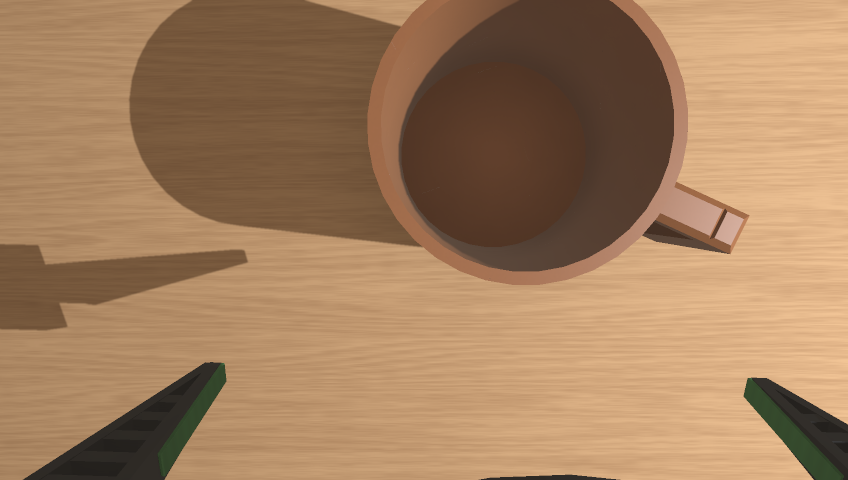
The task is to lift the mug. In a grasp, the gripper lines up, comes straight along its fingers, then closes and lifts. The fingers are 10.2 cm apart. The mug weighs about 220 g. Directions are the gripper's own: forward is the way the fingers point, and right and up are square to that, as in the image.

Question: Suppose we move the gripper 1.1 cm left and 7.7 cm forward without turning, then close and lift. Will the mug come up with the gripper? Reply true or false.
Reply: false
